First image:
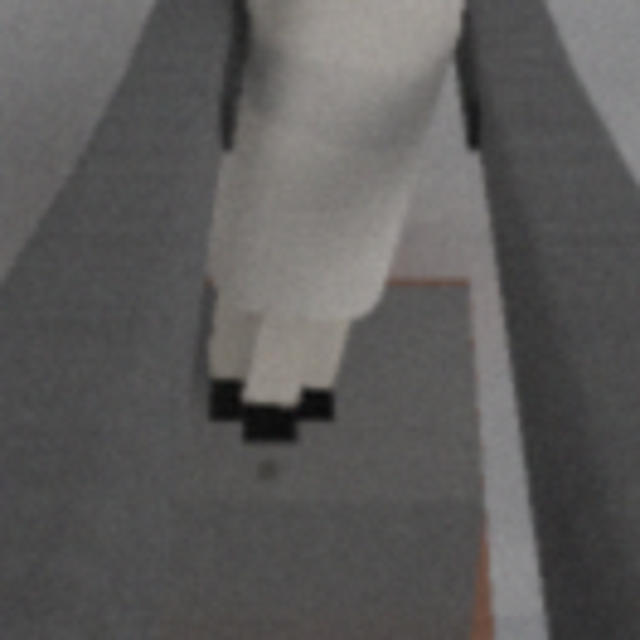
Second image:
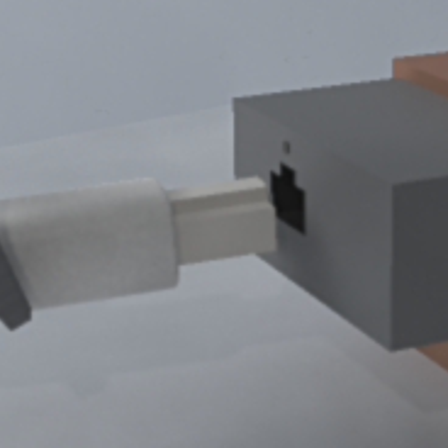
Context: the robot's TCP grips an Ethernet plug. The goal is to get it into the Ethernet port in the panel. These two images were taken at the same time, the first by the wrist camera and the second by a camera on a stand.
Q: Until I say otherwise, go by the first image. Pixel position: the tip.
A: (271, 355)

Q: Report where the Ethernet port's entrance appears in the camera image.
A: (271, 390)

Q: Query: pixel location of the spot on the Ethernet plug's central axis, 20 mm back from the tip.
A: (304, 218)

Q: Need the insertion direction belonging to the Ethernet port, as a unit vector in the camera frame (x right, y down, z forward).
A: [0.02, 0.74, 0.67]

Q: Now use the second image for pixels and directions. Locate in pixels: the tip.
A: (266, 216)

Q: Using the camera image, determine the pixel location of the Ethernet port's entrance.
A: (287, 202)

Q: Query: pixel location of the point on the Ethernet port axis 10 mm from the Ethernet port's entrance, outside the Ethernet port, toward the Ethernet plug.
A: (225, 212)

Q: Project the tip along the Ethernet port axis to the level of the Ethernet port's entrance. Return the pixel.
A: (287, 213)

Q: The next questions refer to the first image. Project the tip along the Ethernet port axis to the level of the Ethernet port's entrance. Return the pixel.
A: (272, 375)

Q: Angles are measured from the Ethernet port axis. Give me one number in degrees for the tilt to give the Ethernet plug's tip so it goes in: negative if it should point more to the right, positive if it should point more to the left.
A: -11°

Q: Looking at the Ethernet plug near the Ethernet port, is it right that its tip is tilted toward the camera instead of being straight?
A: Yes

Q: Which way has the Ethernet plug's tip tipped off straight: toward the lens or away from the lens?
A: Toward the lens, by 3°.

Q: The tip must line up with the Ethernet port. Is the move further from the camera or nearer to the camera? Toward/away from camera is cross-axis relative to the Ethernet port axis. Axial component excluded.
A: nearer

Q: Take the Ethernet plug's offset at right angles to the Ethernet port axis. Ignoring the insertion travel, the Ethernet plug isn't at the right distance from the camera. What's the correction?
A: Bring it closer to the camera.

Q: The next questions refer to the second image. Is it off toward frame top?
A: No

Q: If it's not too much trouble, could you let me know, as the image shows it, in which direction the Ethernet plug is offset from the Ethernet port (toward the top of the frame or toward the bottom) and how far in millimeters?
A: Toward the bottom of the frame, 1.5 mm
